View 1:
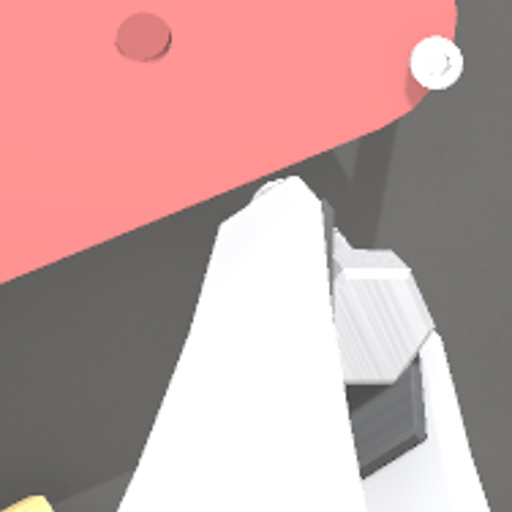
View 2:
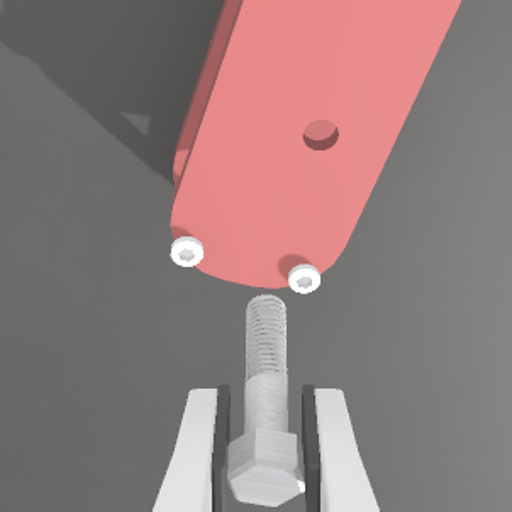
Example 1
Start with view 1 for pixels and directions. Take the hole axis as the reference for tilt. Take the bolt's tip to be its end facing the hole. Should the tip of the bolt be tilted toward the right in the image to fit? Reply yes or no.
yes
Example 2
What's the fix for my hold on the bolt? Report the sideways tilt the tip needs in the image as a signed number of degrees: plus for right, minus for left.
6°
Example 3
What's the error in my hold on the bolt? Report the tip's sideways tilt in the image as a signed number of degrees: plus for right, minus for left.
-6°
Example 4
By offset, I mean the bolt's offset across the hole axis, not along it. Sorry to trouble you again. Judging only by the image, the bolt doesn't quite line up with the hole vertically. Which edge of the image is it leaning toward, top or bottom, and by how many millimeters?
Bottom, 7.5 mm
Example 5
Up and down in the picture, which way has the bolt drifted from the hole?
Down
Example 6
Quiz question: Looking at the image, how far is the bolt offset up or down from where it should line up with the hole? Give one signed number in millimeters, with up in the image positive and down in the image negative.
-7.5 mm
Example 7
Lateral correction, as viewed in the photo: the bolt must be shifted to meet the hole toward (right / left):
Left
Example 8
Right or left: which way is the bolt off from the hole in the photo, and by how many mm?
Right, 10.8 mm
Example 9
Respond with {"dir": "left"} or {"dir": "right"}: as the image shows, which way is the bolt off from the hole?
{"dir": "right"}
